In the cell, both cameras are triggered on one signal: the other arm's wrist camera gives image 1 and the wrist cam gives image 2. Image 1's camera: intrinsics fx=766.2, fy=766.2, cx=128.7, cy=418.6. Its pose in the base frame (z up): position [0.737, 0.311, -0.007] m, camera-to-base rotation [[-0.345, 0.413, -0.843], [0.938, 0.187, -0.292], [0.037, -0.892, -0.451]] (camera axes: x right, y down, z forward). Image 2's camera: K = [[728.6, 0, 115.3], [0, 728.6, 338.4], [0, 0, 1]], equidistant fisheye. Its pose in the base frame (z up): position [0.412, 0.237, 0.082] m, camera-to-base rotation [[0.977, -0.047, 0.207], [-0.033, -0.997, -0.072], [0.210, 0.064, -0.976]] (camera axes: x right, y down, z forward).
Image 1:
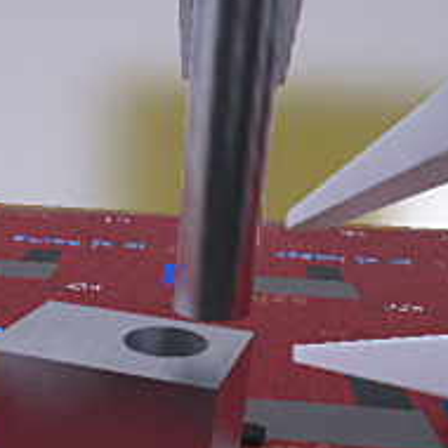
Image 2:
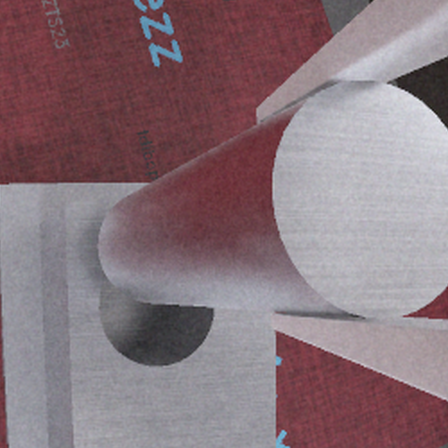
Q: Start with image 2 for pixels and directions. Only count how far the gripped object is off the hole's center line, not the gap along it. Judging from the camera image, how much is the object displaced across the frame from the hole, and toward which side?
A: 5.0 mm toward the left
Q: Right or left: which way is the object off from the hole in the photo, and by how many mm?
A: Left, 5.0 mm
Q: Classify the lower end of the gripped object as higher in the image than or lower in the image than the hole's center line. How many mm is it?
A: 16.0 mm higher
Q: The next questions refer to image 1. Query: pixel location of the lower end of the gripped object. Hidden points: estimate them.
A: (211, 309)
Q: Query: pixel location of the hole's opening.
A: (166, 341)
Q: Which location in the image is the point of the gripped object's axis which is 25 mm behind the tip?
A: (217, 244)
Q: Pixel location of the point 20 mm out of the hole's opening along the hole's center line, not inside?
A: (169, 292)
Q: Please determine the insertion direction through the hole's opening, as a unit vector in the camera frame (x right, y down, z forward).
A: [-0.04, 0.89, 0.45]
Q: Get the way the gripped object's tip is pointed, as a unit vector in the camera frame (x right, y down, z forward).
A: [-0.04, 0.89, 0.45]
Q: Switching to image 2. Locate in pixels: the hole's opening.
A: (158, 306)
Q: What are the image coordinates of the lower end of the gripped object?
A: (154, 246)
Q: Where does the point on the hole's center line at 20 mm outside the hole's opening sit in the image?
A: (178, 308)
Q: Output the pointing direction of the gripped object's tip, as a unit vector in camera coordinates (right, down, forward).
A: [-0.21, -0.06, 0.98]
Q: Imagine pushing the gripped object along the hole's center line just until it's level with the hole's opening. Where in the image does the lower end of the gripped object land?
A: (140, 249)
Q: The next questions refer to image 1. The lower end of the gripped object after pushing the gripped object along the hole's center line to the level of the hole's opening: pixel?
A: (208, 344)
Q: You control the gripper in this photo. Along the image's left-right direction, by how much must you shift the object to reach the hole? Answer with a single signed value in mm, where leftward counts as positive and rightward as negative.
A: +16.8 mm
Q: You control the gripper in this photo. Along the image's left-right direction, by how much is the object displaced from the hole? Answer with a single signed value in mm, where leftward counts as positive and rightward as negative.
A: -16.8 mm
